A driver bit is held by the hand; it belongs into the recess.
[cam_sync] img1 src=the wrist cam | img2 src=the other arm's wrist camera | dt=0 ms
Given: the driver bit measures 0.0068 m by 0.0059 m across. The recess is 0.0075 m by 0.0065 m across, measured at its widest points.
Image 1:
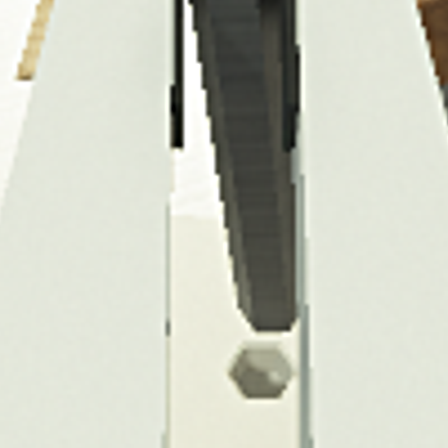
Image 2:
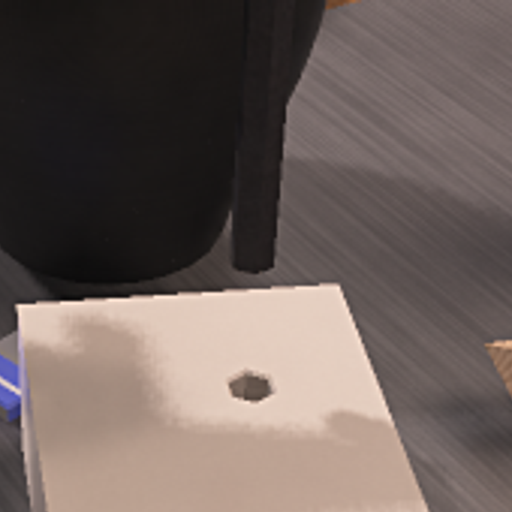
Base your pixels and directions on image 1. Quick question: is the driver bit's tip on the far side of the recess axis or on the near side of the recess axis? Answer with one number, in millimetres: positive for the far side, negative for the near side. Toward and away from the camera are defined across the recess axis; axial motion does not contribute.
-1.7
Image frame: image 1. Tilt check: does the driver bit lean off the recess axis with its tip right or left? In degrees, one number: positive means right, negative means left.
5
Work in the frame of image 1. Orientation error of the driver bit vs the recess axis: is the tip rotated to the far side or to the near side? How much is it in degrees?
far side, 1 degree
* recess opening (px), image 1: (262, 370)
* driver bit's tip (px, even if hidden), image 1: (272, 307)
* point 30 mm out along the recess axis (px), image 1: (275, 254)
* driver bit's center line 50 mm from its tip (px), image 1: (239, 27)
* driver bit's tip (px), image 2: (251, 265)
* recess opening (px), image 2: (250, 385)
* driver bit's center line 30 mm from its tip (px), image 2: (265, 52)
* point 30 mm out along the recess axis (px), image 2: (268, 210)
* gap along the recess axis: 21.3 mm
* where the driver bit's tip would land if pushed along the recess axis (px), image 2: (239, 386)
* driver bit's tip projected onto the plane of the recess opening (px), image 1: (263, 385)
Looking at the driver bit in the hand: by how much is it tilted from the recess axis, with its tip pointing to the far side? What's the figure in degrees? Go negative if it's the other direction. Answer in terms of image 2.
-5
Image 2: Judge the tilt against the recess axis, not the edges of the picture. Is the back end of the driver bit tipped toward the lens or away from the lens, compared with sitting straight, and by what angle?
Away from the lens, 5°
